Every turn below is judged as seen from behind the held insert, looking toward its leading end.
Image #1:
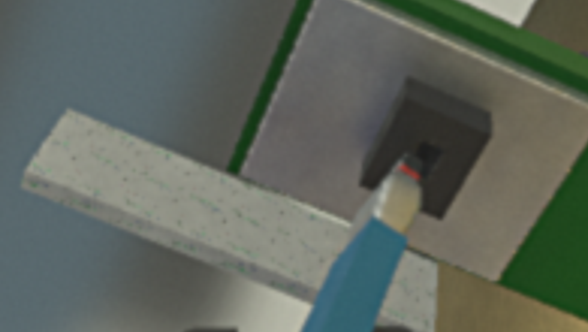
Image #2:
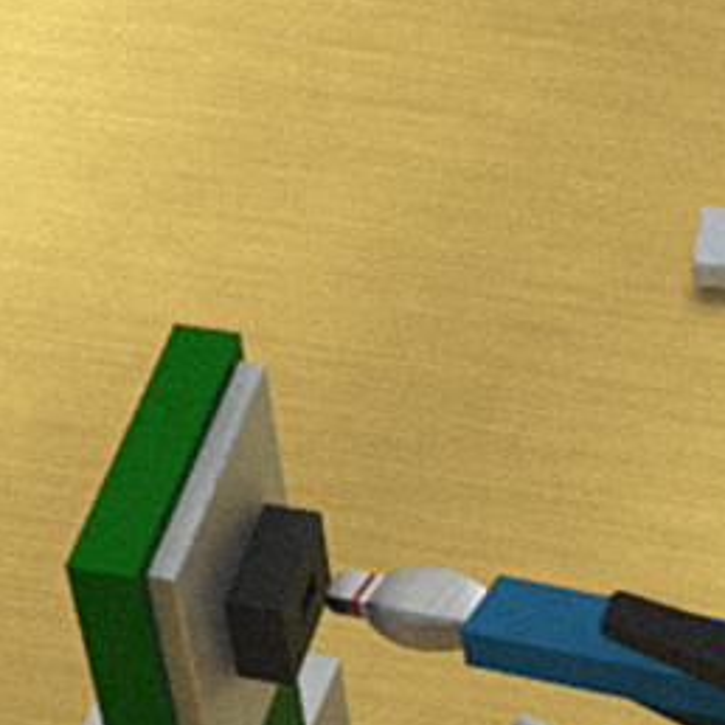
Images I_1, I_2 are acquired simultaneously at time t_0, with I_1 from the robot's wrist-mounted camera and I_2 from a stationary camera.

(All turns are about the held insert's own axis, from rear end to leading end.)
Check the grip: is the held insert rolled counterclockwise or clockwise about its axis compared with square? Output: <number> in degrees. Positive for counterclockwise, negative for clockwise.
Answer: -29.1
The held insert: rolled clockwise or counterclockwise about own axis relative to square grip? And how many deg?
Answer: 29.1° clockwise
